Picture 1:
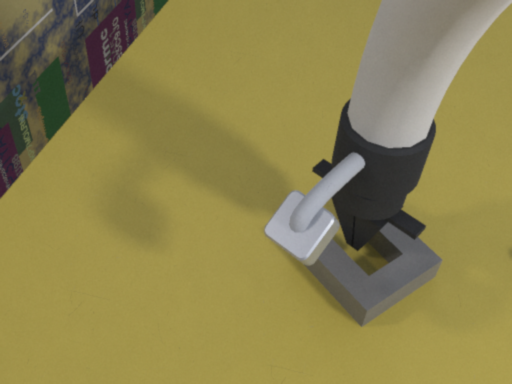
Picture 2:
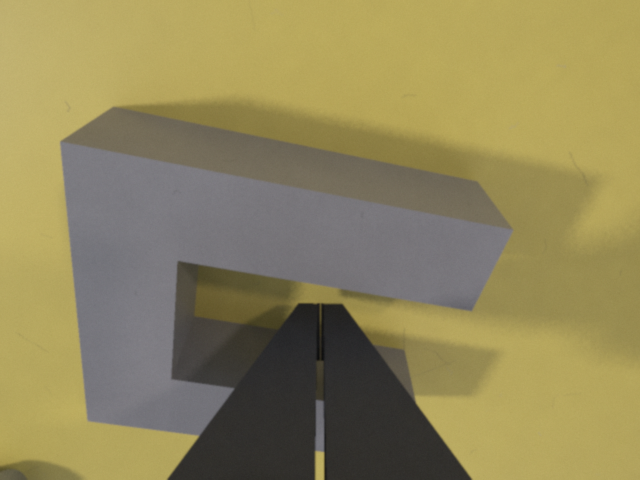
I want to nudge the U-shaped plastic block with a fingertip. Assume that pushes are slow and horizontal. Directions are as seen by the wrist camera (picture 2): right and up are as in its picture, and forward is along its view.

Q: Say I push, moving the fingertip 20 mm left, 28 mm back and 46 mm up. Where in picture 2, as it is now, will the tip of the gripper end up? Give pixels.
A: [235, 136]

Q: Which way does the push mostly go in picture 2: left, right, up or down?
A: up

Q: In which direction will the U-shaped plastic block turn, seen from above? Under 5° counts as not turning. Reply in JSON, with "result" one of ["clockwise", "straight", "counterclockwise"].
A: {"result": "counterclockwise"}
